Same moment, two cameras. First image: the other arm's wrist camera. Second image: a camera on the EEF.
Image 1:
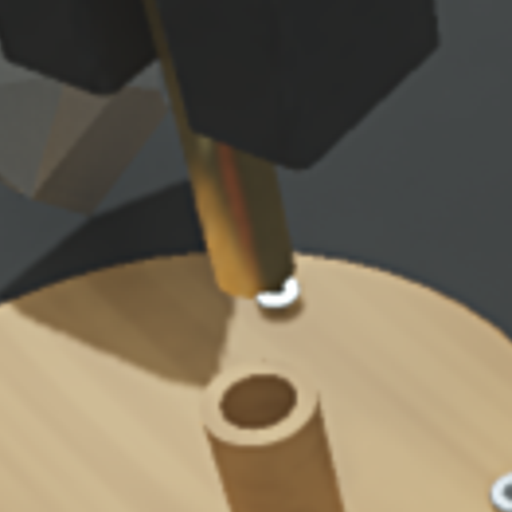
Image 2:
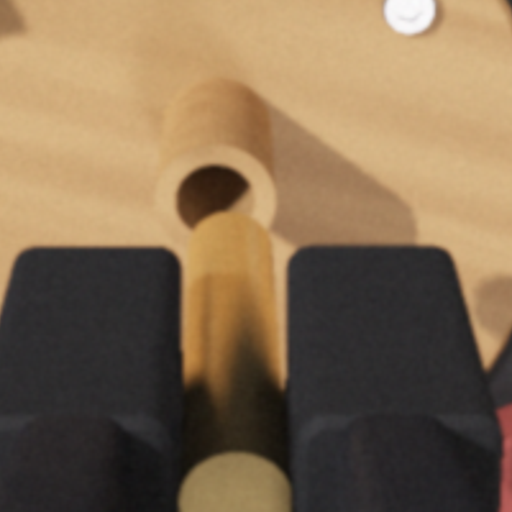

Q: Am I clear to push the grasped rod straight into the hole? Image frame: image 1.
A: No. Shift the grasped rod 2.5 mm left and 0.6 mm toward the camera. Then slide it straight in.
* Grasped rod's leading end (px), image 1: (256, 270)
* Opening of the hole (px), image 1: (258, 401)
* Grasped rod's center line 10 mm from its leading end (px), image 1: (232, 171)
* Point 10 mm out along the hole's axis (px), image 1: (235, 316)
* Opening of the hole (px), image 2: (215, 201)
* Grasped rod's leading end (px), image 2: (230, 251)
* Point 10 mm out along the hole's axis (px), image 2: (213, 255)
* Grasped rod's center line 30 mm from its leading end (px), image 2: (235, 483)
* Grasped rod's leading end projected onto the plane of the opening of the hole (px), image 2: (230, 176)
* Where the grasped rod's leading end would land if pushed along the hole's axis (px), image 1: (285, 390)
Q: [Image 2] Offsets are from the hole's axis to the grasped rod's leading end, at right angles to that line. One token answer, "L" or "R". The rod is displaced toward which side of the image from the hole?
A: R
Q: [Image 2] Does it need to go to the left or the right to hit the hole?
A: left
